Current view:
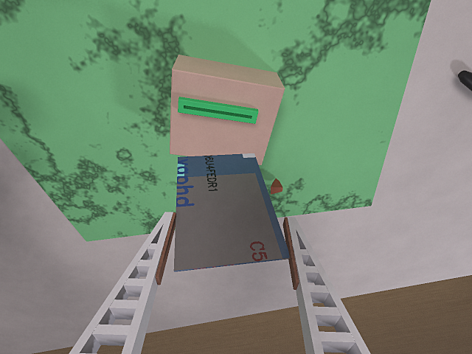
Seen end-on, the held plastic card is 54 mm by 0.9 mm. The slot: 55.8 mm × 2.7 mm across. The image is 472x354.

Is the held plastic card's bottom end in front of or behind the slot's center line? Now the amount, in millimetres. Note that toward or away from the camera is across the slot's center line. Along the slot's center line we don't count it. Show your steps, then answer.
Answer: Tip at (216, 155), slot at (218, 112)
Gap along the axis ≈ 43.9 mm
Pushed straight in, it lands at (217, 125)
Its miss has a component of 13.3 px away from the viewer
Scale that way ≈ 1.11 px/mm
Offset = 13.3 / 1.11 = 12.0 mm
So: Behind, 12.0 mm
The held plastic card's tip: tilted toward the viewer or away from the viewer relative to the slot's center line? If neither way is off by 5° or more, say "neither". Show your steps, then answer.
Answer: If it were straight, the held plastic card would be seen about 35° from end-on
It's seen about 36° from end-on
Its back end leans 36 - 35 = 1° away from the viewer, so its tip points toward the viewer
So: neither
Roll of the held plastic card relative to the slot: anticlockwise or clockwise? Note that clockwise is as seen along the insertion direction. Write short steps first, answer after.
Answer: Across its tip, its midline runs from (179, 157) to (252, 153)
Matched to the slot, that would run from (179, 152) to (251, 157)
So it's rolled about 8° anticlockwise
So: Anticlockwise
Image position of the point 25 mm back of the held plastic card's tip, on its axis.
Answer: (220, 178)
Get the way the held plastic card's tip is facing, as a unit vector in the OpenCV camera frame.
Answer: [-0.15, -0.64, 0.75]
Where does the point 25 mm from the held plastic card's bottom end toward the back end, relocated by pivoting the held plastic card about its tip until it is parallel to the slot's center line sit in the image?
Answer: (216, 178)
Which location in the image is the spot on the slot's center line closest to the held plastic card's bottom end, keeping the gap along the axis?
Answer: (218, 140)
